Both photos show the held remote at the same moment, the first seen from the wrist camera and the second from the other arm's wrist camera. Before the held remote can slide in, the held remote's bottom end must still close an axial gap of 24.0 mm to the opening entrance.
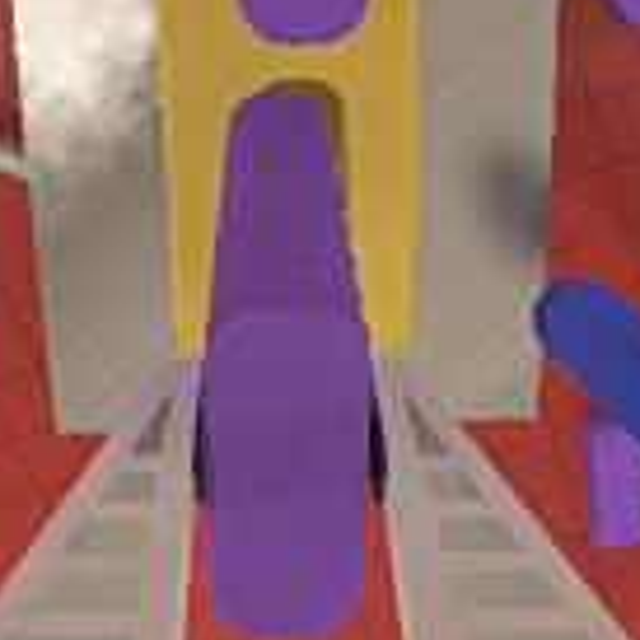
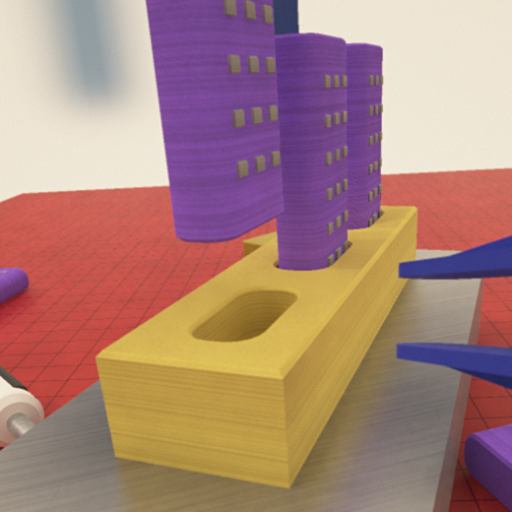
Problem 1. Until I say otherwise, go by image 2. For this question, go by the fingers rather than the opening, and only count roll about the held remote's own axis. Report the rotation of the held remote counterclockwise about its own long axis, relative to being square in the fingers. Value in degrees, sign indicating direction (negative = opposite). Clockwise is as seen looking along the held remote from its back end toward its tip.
0
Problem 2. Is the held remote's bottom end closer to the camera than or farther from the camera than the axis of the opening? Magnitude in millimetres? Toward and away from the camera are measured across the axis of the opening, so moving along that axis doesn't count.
5.9 mm farther
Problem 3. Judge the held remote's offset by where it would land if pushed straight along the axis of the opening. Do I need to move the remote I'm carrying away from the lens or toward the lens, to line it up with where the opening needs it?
I need to move it toward the lens.
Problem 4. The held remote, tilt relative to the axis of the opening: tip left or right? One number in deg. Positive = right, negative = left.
0
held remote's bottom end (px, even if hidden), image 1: (277, 203)
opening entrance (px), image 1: (298, 187)
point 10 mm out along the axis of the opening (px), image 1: (300, 202)
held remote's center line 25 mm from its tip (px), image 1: (279, 249)
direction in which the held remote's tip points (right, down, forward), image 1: [-0.02, -0.45, 0.89]
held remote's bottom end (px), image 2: (233, 225)
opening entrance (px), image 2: (248, 310)
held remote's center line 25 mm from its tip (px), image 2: (225, 133)
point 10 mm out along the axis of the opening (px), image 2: (245, 277)
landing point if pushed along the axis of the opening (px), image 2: (240, 304)
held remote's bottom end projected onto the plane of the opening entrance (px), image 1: (276, 167)
